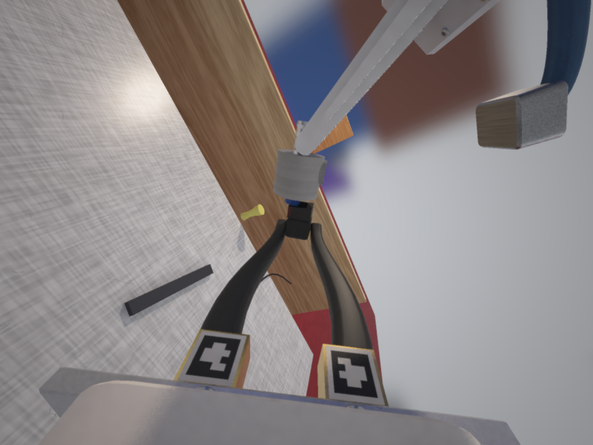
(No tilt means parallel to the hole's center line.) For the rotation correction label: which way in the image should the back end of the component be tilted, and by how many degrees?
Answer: Left, 2.7°

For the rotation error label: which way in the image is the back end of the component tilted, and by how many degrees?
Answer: Right, 2.7°

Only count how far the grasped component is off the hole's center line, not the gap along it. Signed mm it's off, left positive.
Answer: 5.6 mm
